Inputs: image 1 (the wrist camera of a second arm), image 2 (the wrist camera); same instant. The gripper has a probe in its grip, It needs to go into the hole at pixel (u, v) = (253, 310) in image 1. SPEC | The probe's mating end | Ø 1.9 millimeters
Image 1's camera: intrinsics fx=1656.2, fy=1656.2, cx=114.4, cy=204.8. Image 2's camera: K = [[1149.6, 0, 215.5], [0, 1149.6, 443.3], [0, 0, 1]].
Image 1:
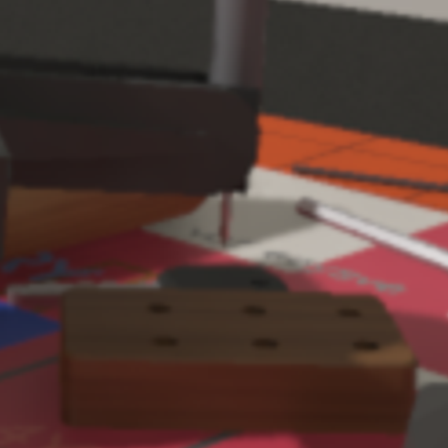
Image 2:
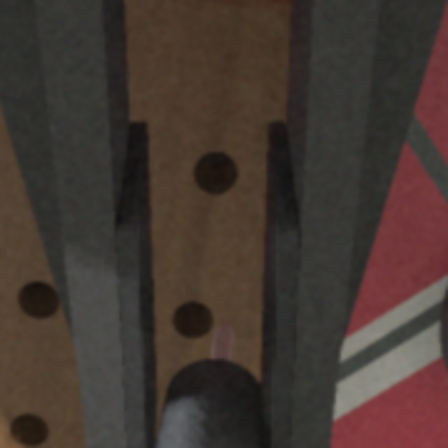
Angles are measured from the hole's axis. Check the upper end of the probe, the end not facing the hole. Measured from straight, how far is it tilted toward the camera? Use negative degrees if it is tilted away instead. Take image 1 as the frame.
4°

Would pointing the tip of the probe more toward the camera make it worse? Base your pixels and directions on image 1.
No

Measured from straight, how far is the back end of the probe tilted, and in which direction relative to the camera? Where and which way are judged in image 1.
4°, toward the camera

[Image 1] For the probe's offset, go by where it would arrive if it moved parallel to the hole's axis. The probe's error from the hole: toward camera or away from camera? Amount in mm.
Away from camera, 2 mm.

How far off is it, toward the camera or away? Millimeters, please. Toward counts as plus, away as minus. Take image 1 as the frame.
-2 mm

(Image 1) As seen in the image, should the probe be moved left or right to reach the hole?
Right

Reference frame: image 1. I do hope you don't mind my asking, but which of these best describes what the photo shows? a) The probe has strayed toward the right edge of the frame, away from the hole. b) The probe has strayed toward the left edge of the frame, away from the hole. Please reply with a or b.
b

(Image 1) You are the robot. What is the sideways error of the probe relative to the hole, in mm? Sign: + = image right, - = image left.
-6 mm
